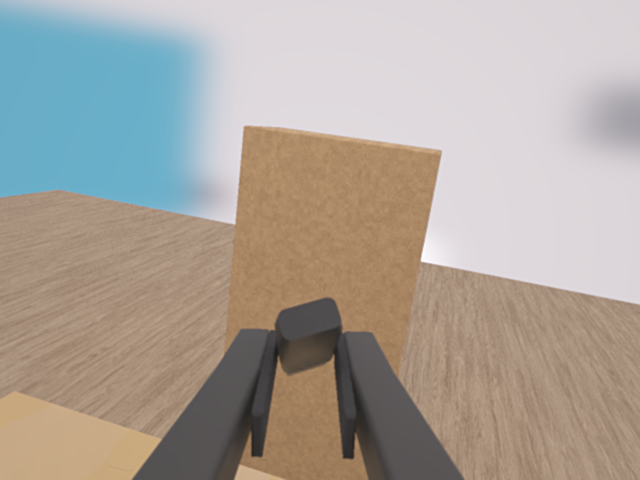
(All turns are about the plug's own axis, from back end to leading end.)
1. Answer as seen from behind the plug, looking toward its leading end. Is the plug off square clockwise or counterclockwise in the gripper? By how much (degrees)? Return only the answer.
counterclockwise, 19 degrees
